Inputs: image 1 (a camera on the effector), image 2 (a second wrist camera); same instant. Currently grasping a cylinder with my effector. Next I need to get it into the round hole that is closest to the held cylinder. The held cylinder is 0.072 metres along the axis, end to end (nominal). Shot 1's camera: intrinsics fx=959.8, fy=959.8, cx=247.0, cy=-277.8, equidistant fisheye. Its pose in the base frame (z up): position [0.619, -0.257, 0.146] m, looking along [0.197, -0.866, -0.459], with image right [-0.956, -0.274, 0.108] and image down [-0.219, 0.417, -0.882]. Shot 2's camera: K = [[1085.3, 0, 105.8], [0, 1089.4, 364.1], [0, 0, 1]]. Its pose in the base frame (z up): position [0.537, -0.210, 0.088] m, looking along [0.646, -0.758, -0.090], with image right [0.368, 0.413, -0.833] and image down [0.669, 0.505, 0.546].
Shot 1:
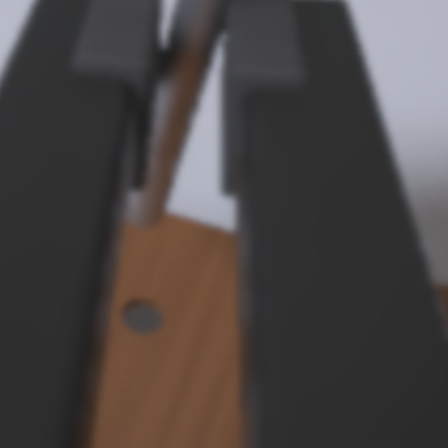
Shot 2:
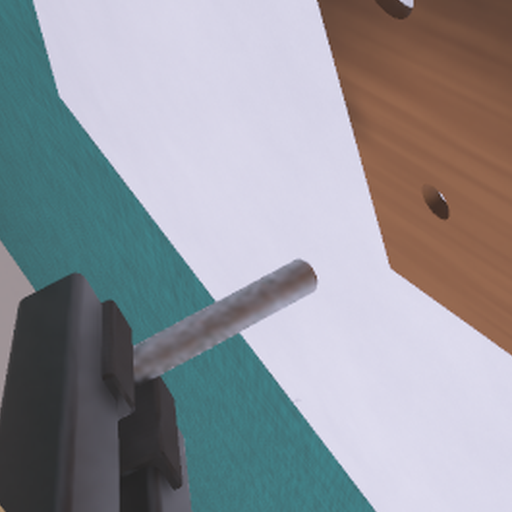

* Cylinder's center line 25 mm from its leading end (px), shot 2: (157, 354)
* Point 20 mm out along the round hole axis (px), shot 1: (148, 243)
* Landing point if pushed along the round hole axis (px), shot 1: (138, 284)
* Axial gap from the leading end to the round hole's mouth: 19.1 mm
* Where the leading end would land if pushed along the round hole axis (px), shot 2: (417, 201)
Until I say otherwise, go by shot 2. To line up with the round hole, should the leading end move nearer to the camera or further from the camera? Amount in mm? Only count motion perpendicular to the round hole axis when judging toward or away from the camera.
Nearer, 4.9 mm
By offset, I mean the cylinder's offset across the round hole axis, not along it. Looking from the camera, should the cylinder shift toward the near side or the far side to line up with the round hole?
Near side
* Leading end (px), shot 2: (309, 273)
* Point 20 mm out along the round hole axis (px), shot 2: (318, 279)
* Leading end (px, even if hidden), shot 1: (142, 212)
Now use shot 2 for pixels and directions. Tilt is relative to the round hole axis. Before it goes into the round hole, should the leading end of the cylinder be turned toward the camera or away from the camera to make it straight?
toward
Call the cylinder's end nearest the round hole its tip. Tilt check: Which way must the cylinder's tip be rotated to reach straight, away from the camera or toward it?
The tip must be rotated 4° toward the camera.
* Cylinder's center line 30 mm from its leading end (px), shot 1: (185, 65)
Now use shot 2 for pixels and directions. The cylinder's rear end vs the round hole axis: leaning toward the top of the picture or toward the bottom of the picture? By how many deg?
Up, 5 deg
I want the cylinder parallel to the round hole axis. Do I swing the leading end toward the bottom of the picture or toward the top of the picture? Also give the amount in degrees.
Up, 5 deg
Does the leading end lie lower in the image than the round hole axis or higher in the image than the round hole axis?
Higher
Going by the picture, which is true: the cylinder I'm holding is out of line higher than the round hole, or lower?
higher
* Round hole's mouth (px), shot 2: (435, 201)
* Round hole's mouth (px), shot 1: (143, 315)
